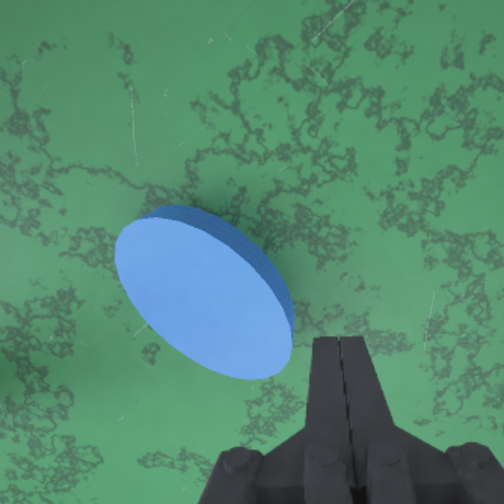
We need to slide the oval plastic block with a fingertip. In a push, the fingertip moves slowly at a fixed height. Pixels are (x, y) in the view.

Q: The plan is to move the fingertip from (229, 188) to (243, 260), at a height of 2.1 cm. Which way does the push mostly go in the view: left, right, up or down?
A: down

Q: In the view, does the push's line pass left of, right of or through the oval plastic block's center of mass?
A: Right of it

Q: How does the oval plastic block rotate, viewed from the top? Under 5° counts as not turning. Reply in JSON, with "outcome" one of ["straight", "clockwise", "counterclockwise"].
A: {"outcome": "clockwise"}
